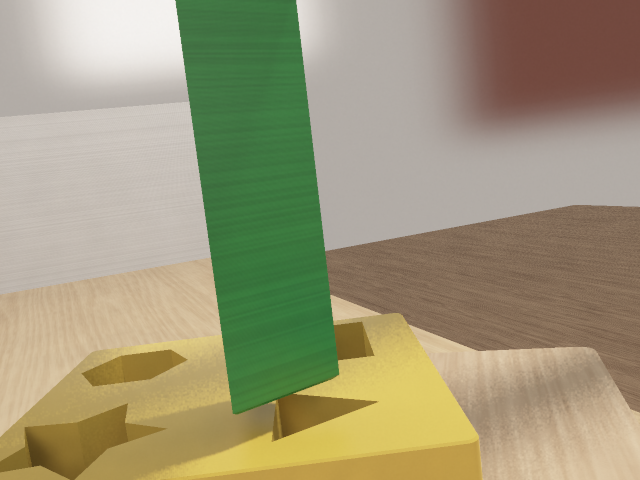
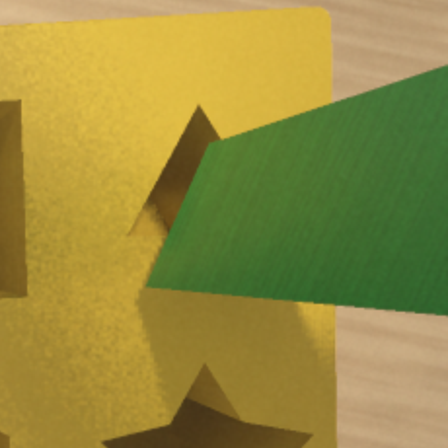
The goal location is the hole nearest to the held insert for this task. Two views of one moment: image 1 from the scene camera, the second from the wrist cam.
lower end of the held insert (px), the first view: (270, 388)
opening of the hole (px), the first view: (309, 410)
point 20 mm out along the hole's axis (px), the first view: (302, 352)
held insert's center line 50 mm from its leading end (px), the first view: (250, 239)
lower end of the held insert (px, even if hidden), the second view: (216, 233)
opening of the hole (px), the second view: (200, 190)
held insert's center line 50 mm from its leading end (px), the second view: (336, 224)
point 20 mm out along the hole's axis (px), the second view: (237, 183)
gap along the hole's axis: 9.2 mm
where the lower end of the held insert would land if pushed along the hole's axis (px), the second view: (200, 234)
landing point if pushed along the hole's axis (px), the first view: (273, 414)
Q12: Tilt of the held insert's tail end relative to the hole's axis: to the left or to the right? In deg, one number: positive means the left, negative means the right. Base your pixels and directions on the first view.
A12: 0
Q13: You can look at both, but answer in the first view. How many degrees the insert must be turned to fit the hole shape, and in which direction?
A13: 5° clockwise
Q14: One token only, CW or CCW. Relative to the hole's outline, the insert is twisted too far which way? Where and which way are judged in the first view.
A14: CCW
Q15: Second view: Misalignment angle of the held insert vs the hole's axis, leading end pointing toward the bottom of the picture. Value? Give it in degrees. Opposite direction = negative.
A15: 0
